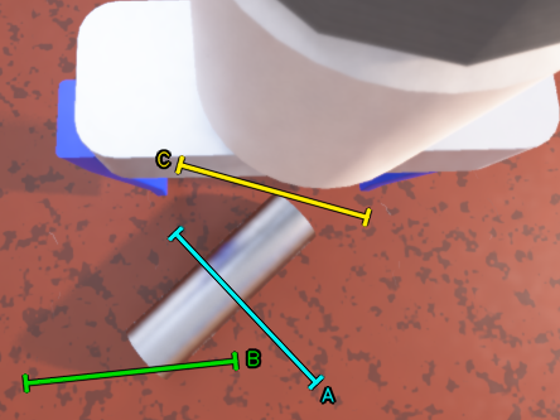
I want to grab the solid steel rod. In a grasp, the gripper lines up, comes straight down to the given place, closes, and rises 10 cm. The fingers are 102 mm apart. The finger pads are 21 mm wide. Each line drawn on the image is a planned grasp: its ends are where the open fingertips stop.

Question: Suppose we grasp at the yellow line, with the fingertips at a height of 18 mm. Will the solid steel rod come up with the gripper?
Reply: No.
